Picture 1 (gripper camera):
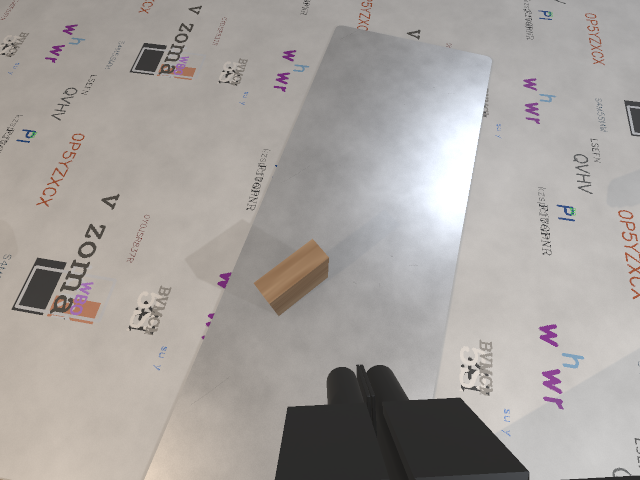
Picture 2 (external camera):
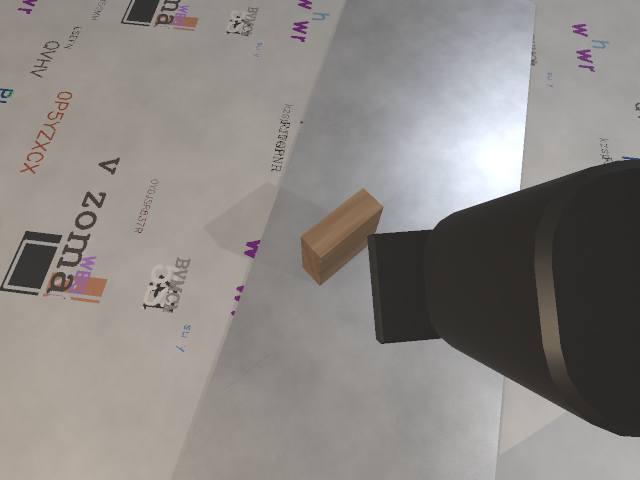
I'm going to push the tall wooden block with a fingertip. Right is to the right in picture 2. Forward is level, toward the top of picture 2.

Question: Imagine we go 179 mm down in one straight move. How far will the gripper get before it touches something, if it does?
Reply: All the way
